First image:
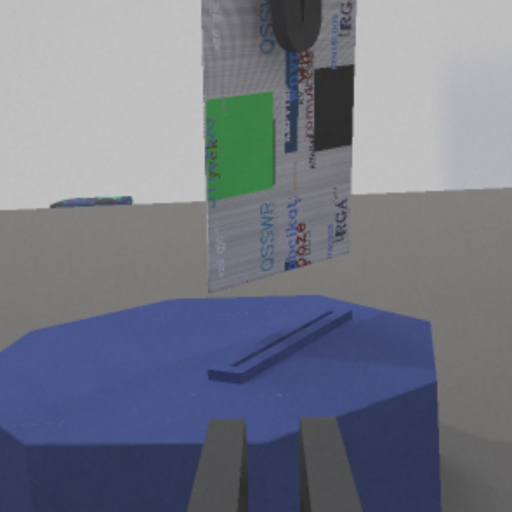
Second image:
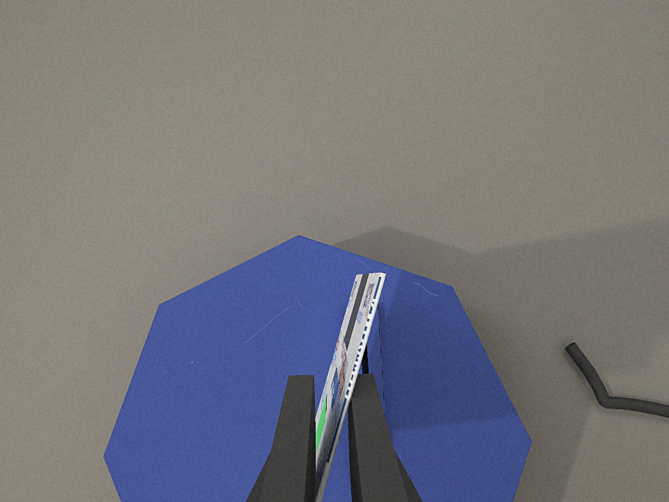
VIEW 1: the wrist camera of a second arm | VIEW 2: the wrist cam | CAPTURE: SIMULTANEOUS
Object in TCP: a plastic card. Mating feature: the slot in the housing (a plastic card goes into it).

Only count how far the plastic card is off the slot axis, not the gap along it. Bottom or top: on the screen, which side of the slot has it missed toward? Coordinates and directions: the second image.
top
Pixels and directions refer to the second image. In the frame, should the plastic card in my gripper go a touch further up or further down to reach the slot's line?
down
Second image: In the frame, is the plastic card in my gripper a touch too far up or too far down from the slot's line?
up
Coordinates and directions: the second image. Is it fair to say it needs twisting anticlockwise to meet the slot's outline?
Yes
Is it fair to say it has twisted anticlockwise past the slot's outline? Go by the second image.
No
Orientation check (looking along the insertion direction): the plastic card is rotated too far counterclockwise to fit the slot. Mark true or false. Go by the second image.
False
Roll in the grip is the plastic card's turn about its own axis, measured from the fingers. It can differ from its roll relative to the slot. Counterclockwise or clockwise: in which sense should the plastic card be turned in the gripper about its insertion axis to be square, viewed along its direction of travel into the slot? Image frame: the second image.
Counterclockwise
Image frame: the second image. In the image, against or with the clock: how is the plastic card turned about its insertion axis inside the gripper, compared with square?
with the clock
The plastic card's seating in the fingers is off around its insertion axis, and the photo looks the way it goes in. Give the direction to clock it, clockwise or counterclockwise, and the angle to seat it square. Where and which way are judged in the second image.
counterclockwise, 17°
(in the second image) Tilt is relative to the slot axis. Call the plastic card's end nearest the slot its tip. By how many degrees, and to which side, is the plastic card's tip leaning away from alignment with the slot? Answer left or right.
8 degrees, left
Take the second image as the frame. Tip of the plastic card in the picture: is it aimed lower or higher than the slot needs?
higher
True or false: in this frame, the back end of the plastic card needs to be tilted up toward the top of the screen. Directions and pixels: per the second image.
True
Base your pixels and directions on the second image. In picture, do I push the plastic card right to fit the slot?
Yes
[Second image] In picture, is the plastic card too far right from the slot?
No
